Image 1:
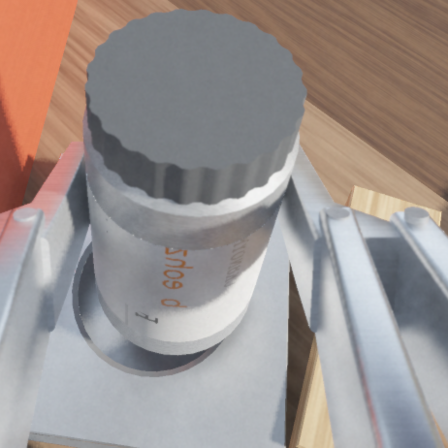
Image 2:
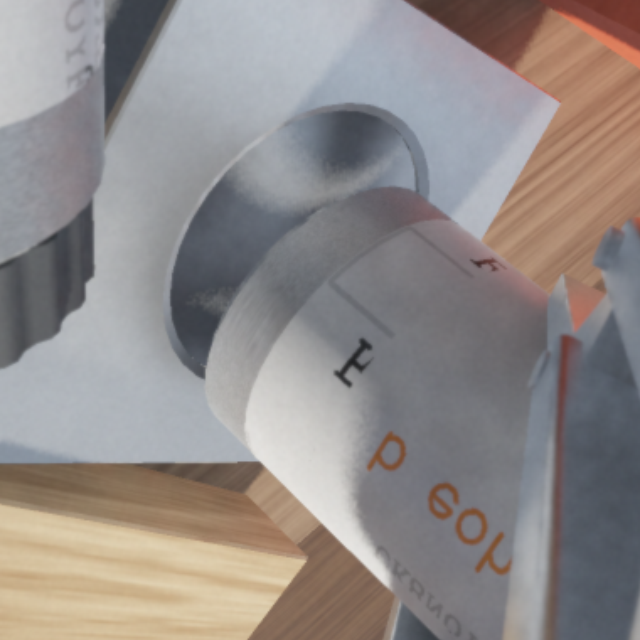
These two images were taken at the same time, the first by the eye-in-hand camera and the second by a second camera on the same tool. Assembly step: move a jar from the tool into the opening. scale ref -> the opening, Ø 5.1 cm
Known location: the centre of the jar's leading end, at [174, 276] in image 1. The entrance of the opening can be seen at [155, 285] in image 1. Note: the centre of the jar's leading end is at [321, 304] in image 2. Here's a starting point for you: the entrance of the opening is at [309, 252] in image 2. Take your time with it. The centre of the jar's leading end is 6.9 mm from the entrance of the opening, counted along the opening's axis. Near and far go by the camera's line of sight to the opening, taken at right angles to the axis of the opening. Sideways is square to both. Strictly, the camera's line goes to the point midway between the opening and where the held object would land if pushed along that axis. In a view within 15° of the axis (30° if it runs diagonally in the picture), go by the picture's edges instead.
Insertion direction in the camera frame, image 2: [-0.72, -0.50, 0.48]
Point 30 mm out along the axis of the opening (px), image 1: [150, 248]
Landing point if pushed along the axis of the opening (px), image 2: [296, 284]
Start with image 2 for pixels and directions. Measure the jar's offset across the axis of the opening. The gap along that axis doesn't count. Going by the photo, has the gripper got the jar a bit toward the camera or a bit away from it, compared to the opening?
A bit away from the camera, 2.9 mm.
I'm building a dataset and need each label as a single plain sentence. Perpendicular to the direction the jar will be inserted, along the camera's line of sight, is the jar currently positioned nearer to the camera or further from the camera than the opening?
It is positioned further from the camera.
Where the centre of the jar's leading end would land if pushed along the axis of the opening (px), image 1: [174, 284]
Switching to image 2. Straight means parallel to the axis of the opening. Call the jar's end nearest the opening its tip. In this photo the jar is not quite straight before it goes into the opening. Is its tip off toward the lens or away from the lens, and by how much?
Toward the lens, 7°
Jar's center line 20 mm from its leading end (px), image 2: [404, 377]
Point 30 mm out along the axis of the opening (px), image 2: [429, 347]
